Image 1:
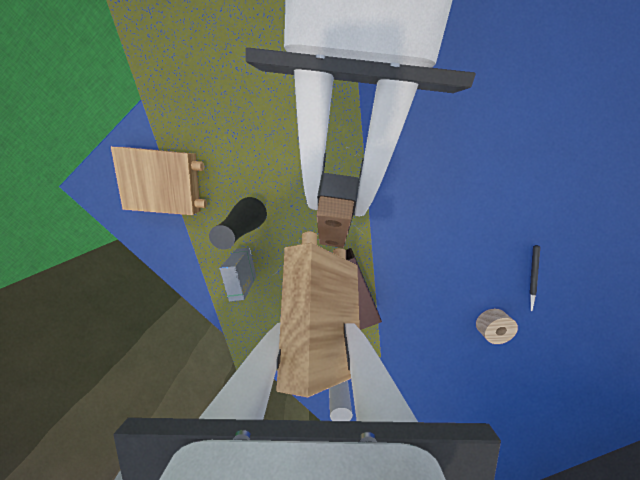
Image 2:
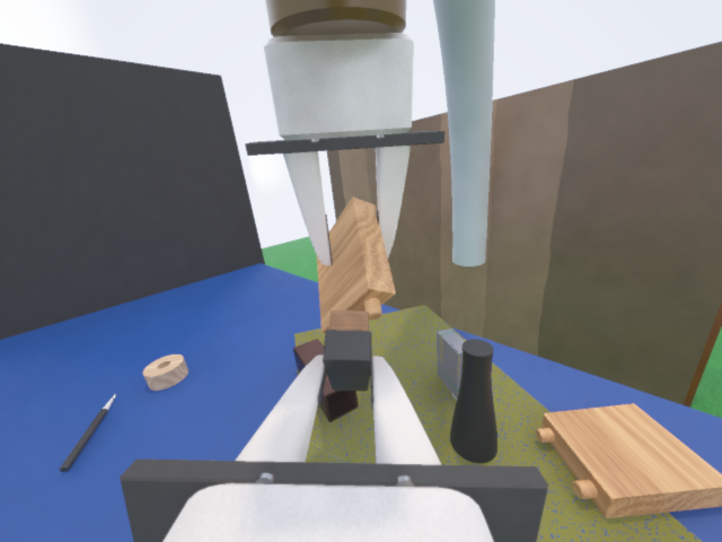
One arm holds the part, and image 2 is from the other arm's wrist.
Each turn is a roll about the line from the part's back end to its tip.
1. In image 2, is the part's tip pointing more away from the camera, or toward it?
Toward
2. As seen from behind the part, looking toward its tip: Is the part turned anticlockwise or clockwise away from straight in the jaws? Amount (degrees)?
Anticlockwise, 30°
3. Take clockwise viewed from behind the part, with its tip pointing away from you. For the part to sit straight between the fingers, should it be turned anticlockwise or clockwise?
Clockwise
